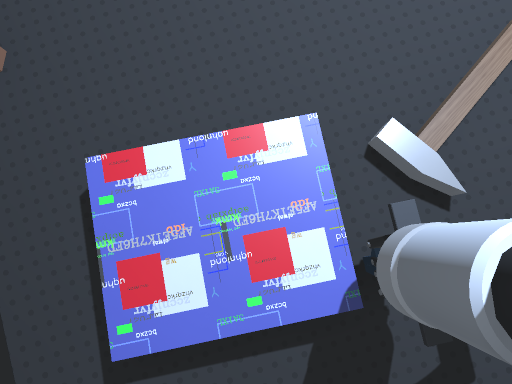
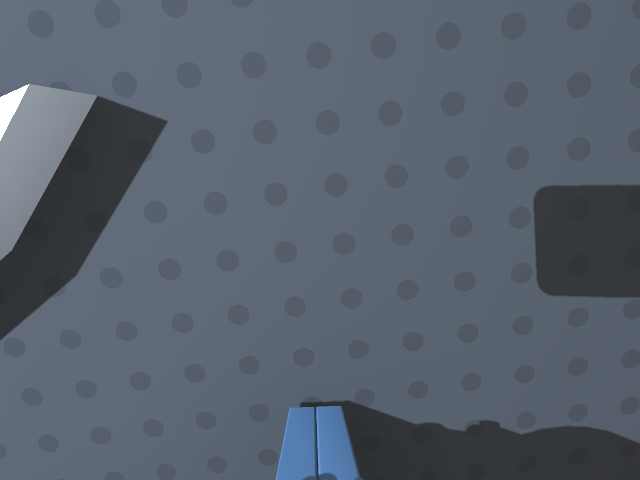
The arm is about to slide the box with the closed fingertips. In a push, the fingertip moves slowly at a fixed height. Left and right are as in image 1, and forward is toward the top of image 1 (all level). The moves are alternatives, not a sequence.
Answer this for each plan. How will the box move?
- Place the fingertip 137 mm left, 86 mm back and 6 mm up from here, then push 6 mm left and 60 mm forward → It slides along with almost no turn.
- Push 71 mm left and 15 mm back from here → It slides, and turns clockwise by about 10° (seen from above).
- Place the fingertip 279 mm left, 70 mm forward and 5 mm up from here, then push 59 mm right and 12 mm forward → It slides, and turns clockwise by about 10° (seen from above).
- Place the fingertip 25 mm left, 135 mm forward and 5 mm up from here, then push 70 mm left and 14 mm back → It slides, and turns counterclockwise by about 10° (seen from above).
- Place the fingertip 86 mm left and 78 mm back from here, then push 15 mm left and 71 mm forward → It slides, and turns counterclockwise by about 10° (seen from above).
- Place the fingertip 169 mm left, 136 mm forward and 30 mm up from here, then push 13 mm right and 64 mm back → It slides along with almost no turn.
